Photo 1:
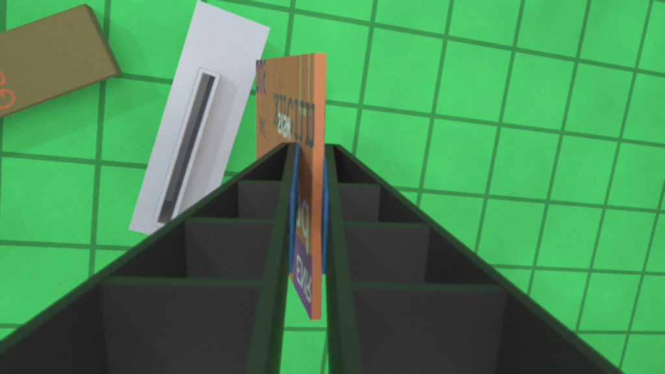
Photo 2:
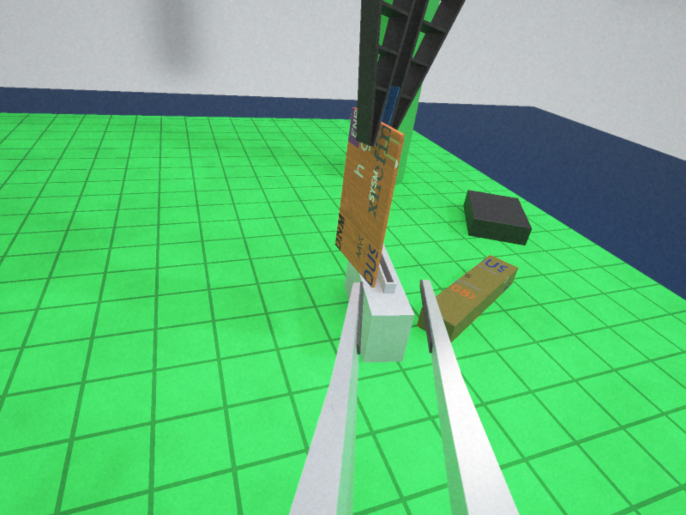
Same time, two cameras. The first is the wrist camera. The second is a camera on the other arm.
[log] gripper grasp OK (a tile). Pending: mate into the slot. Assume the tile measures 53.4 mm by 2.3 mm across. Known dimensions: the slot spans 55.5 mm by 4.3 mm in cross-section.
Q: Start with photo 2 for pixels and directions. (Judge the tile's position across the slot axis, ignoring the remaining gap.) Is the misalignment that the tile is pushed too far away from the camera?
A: No

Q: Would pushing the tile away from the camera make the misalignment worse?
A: No

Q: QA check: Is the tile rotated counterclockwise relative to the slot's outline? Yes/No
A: Yes

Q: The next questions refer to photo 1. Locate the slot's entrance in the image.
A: [186, 150]

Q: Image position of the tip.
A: [259, 136]

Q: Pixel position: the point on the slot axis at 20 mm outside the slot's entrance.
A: [186, 159]

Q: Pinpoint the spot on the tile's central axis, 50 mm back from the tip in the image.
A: [281, 158]

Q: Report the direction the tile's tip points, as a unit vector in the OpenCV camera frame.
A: [-0.25, -0.20, 0.95]

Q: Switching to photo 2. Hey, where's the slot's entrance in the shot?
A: [381, 259]

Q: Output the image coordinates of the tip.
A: [353, 264]

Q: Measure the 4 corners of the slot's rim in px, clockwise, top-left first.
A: [370, 239], [376, 239], [393, 282], [387, 282]

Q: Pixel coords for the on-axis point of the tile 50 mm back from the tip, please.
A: [364, 195]

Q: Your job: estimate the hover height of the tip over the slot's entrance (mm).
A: 3 mm

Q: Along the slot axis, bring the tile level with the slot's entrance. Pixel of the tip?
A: [352, 268]

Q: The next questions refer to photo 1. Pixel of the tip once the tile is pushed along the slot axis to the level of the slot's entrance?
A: [258, 135]
